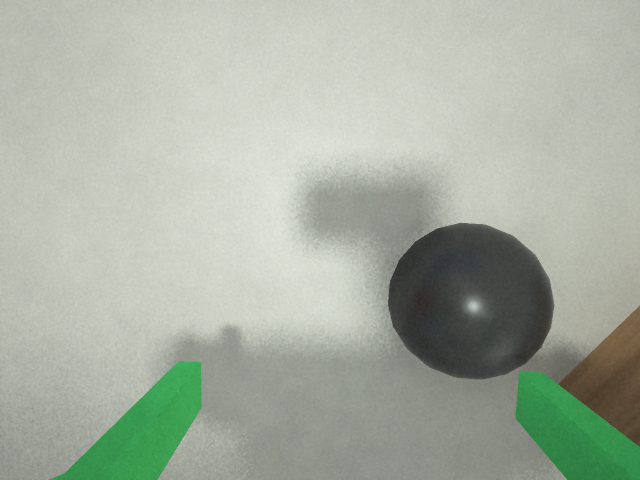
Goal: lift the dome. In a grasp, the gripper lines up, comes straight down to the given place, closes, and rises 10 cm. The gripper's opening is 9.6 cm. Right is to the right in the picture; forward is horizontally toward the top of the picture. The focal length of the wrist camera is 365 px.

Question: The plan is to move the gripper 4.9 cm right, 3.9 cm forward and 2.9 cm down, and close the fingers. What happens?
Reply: It slips out of the fingers as they lift.

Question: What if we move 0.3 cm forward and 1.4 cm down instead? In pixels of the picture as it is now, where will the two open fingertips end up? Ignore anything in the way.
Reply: (214, 356) and (497, 365)
